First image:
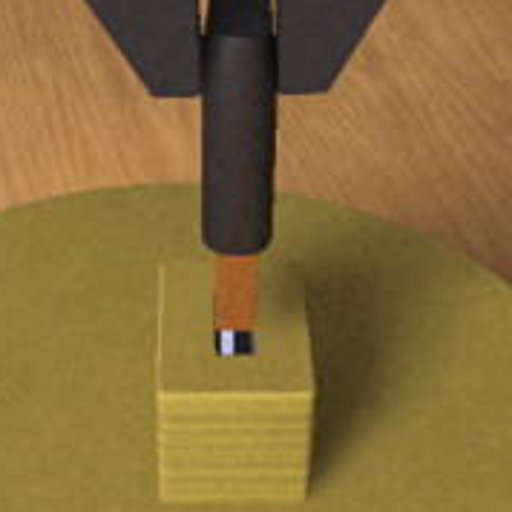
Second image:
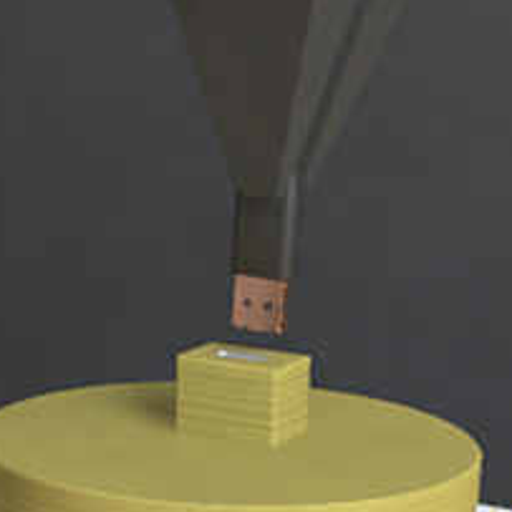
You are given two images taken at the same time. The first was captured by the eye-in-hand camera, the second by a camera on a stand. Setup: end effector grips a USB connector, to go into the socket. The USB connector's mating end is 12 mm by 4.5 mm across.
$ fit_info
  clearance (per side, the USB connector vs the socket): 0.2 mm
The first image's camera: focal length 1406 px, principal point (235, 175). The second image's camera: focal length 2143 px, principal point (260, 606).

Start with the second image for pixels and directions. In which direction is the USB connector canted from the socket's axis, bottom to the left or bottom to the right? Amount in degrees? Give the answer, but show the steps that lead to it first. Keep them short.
Bottom at (259, 327)
20 mm back along its center line: (266, 240)
If it were straight, that would be at (263, 239)
The difference has a component of 2.9 px to the right
At about 4.46 px/mm, that's 2.9 / 4.46 = 0.7 mm
Its top leans asin(0.7 / 20) = 2° that way, so its bottom points to the left
Answer: Left, 2°
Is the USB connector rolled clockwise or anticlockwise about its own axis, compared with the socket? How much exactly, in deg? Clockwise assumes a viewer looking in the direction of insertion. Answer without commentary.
Clockwise, 1°
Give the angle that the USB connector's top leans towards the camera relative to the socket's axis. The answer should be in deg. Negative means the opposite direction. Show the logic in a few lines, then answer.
If it were straight, the USB connector would be seen about 79° from end-on
It's seen about 78° from end-on
Its top leans 79 - 78 = 1° nearer to the camera, so its bottom points further from the camera
Answer: 1
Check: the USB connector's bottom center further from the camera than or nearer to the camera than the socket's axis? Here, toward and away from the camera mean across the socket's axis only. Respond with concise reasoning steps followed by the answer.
The second image: bottom at (259, 327), socket at (243, 355)
The first image: bottom at (234, 297), socket at (234, 322)
Let g be the gap along the axis, d the offset away from the second image's camera, and s the offset to the right in the second image
s ≈ 3.4 mm
In the second image it looks 6.5 mm out along the axis: 0.98 g + 0.21 d = 6.5
In the first image it looks 0.0 mm across the axis (right is positive): 0.89 d + 0.46 s = 0.0
Solving: g = 7.0 mm, d = -1.8 mm
Answer: Nearer
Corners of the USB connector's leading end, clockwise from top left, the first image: (215, 264), (253, 264), (255, 331), (215, 331)
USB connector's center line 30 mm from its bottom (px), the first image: (238, 78)
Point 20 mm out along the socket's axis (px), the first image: (237, 186)
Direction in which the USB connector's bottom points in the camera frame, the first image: [-0.01, 0.81, 0.58]
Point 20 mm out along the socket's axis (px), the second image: (247, 268)
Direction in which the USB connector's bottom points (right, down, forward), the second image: [-0.07, 0.94, 0.34]
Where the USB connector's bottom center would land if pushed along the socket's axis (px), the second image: (258, 358)
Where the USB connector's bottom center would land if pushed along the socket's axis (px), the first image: (233, 343)
